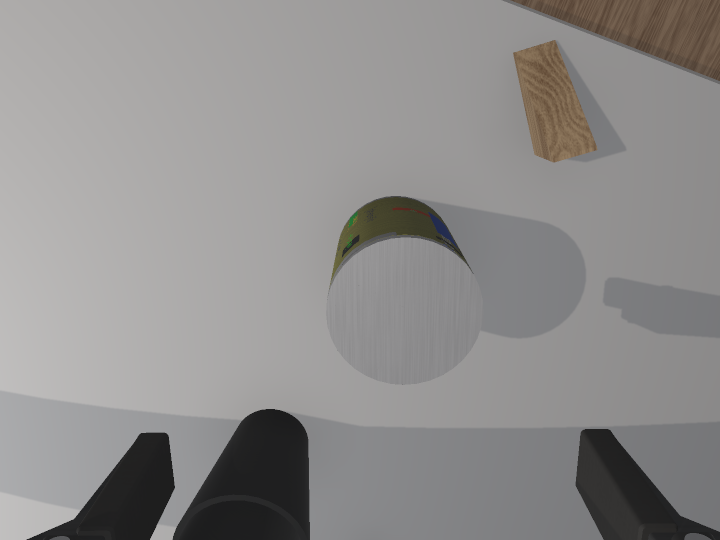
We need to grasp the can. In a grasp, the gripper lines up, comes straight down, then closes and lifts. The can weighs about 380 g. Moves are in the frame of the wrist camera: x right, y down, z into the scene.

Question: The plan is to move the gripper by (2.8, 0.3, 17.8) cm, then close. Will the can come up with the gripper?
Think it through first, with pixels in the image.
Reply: Open fingertips: (330, 360) and (508, 358)
Their height above the table: 8.7 cm
Way in: clear.
The fingers overlap it by 2.3 cm from their tips.
They meet a corner or a slope.
That's too steep for friction to hold.
Answer: No

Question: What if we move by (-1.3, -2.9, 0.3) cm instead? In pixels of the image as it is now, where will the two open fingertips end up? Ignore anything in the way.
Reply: (122, 335) and (517, 331)

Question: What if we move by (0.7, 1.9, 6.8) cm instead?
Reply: (254, 454) and (527, 452)

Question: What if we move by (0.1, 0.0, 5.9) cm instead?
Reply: (230, 404) and (515, 402)

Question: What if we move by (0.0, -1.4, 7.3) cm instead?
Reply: (236, 356) and (502, 353)

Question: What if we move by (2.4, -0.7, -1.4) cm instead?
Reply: (264, 450) and (715, 446)

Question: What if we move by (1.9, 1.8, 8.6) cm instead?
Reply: (294, 435) and (545, 433)

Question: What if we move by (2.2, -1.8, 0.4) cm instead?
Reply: (269, 380) and (664, 376)

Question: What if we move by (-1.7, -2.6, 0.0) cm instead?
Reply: (100, 347) and (504, 343)
